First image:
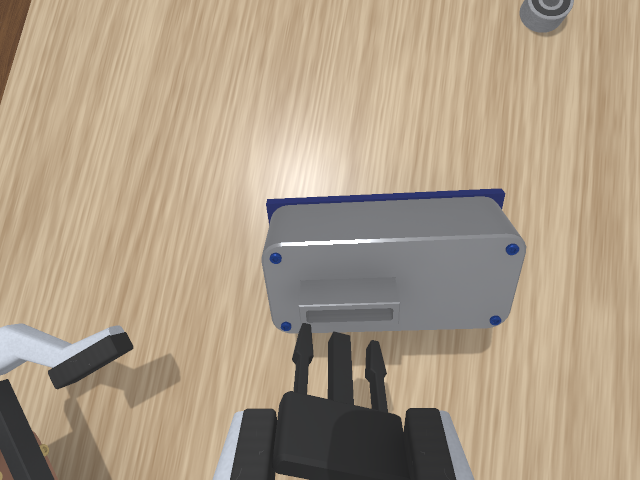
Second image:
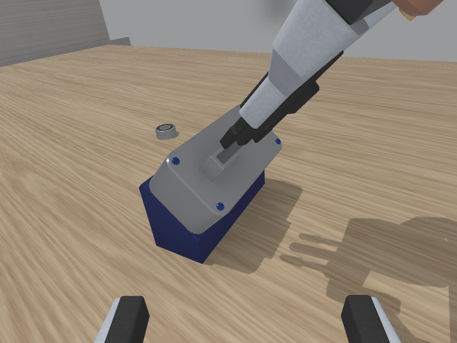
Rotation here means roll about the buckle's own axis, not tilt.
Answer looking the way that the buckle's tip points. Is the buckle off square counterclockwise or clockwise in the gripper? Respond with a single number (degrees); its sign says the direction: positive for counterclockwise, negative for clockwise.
-20
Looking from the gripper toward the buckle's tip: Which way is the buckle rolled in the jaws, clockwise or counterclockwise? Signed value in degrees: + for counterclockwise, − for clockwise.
-20
